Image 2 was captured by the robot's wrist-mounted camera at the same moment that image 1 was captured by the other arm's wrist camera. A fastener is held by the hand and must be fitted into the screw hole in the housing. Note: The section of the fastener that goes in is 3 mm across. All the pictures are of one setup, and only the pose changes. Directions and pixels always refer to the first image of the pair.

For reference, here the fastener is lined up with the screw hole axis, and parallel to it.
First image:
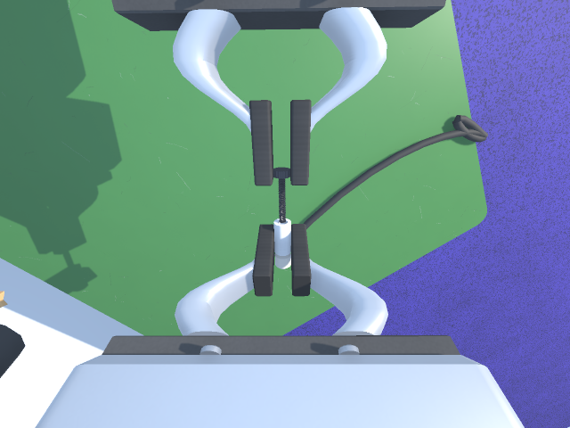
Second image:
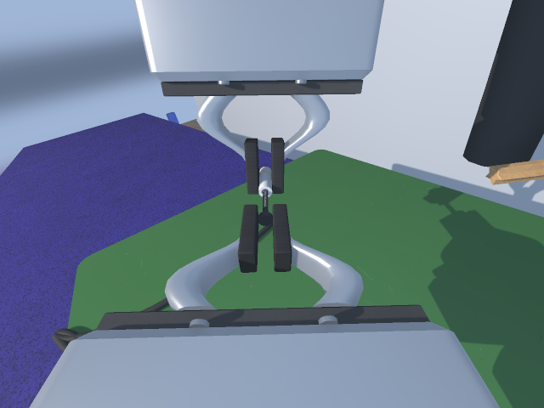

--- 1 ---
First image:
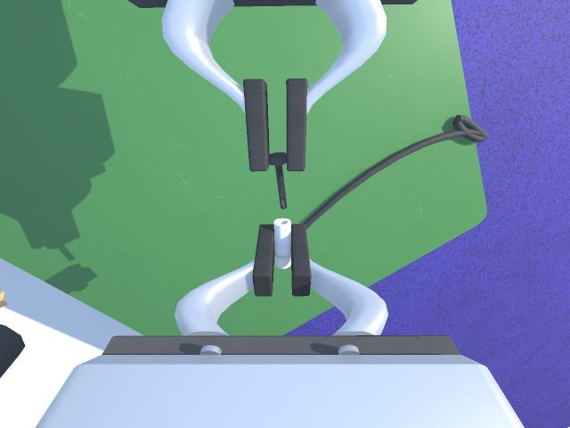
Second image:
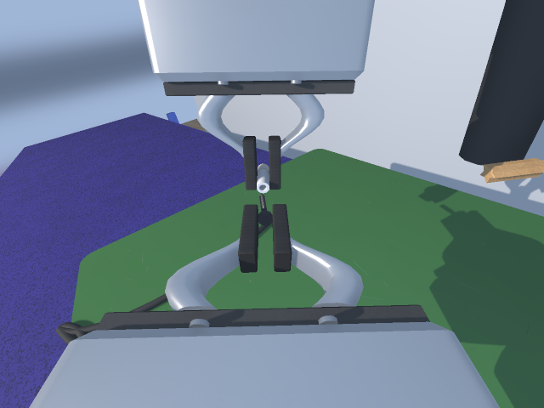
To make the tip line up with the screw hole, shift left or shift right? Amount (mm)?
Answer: left, 0.7 mm
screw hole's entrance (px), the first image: (282, 222)
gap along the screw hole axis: 6.3 mm

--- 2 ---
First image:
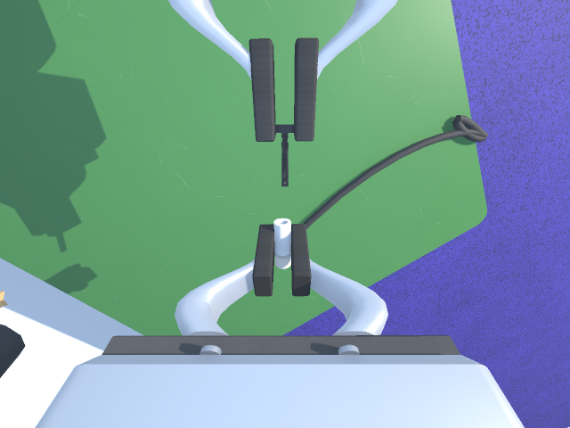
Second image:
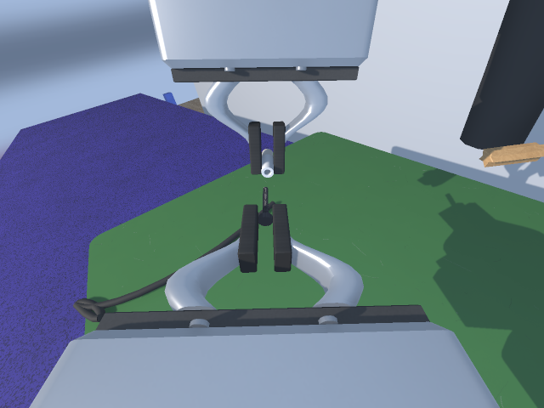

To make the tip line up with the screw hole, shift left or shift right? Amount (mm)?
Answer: left, 1.3 mm
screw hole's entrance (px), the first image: (282, 222)
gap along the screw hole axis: 16.7 mm

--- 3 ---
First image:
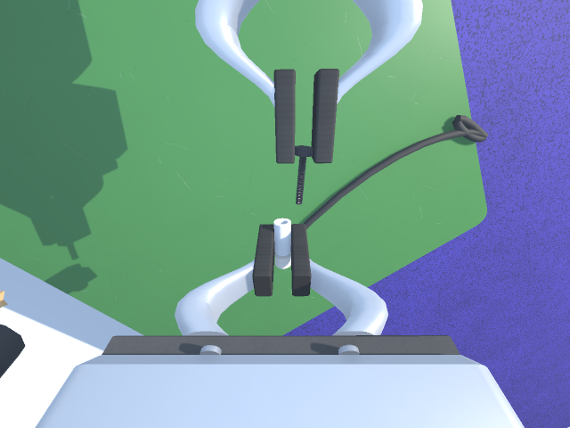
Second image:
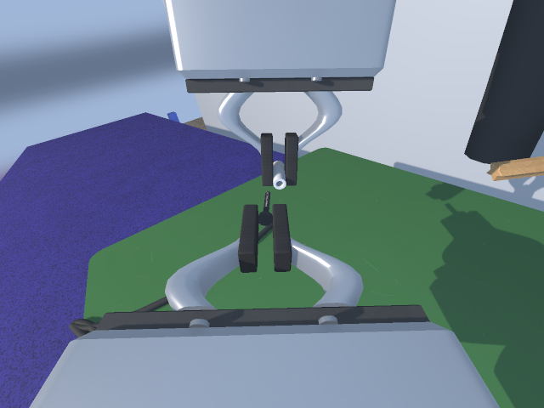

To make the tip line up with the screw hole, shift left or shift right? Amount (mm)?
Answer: left, 7.0 mm
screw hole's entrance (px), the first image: (282, 222)
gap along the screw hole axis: 8.7 mm
